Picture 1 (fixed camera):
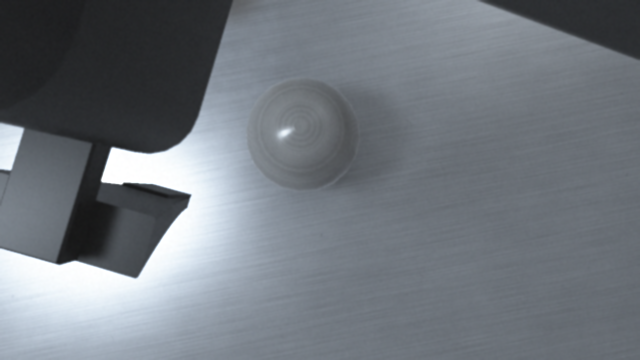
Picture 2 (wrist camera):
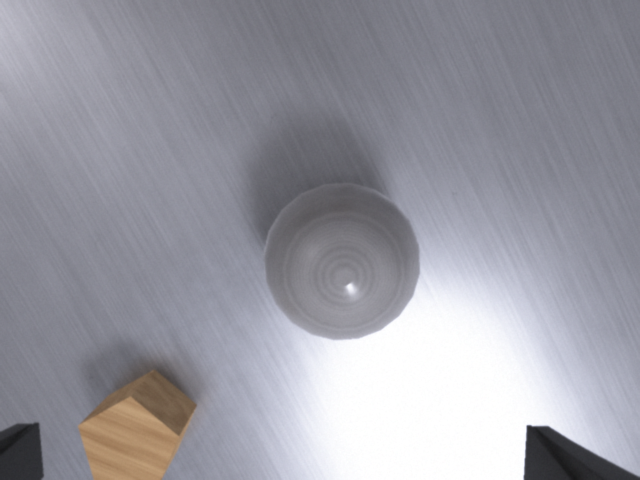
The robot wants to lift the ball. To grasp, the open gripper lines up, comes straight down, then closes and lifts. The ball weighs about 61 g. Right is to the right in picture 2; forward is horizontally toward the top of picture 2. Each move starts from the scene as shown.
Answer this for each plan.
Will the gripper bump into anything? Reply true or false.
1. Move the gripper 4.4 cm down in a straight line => false
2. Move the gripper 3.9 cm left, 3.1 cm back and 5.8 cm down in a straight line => false
